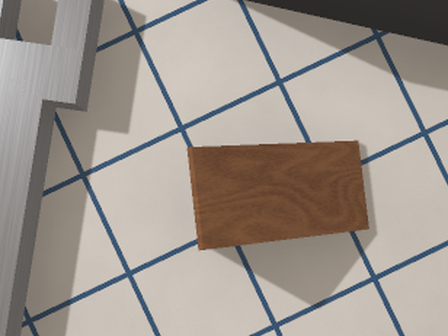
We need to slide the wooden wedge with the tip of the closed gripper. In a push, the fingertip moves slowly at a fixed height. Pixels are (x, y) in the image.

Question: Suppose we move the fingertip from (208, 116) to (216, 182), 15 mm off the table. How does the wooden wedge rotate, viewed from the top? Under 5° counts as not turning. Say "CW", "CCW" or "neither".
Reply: CCW

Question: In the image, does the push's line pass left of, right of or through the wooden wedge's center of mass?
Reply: Left of it

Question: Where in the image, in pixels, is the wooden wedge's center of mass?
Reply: (260, 195)

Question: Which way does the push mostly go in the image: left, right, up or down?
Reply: down
